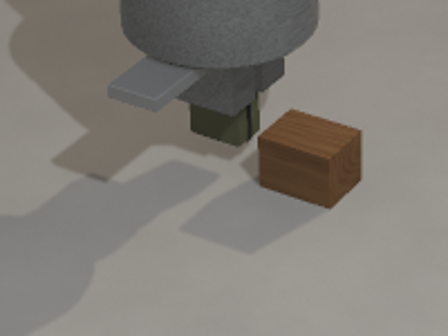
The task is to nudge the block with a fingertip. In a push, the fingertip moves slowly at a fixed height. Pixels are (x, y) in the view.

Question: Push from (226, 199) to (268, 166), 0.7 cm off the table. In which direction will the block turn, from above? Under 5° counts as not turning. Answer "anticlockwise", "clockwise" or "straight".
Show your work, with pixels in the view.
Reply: In the view, it goes mostly right.
The center of mass is at (310, 158). Projected to the push's height, it's at (310, 168).
The push's line passes above the center of mass.
Pushing right, above the center of mass, turns it clockwise.
Answer: clockwise
